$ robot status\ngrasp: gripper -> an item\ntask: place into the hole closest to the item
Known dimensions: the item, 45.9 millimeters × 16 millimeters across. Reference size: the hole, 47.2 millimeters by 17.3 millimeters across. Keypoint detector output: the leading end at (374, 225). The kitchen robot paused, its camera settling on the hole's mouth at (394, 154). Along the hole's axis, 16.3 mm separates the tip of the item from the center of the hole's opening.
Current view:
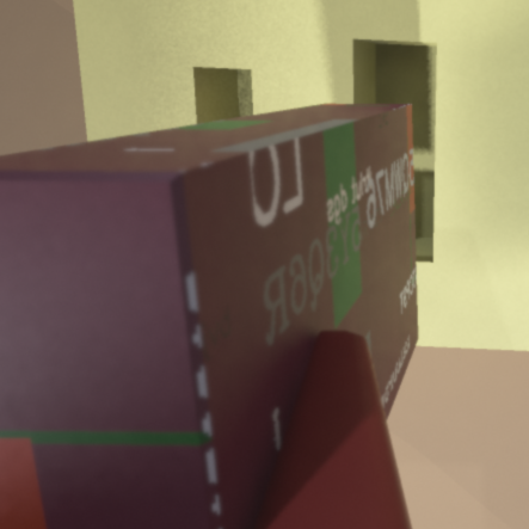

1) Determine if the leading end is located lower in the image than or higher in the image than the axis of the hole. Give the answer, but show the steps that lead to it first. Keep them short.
Leading end at (374, 225), hole at (394, 154)
Gap along the axis ≈ 16.3 mm
Pushed straight in, it lands at (391, 206)
Its miss has a component of 51.7 px toward the bottom of the picture
Scale that way ≈ 4.58 px/mm
Offset = 51.7 / 4.58 = 11.3 mm
So: lower
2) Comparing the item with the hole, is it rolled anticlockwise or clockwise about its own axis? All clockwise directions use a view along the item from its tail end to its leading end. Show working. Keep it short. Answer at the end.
Across its leading end, its midline runs from (335, 224) to (413, 225)
Matched to the hole, that would run from (334, 223) to (413, 226)
So it's rolled about 2° anticlockwise
So: anticlockwise
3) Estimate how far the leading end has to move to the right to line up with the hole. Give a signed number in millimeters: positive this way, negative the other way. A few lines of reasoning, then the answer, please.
Leading end at (374, 225), hole at (394, 154)
Gap along the axis ≈ 16.3 mm
Pushed straight in, it lands at (391, 206)
Its miss has a component of 5.0 px to the left
Scale that way ≈ 4.64 px/mm
Offset = 5.0 / 4.64 = 1.1 mm
So: 1.1
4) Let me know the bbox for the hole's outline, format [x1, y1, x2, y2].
[352, 38, 436, 262]
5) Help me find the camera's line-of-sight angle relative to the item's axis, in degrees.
20
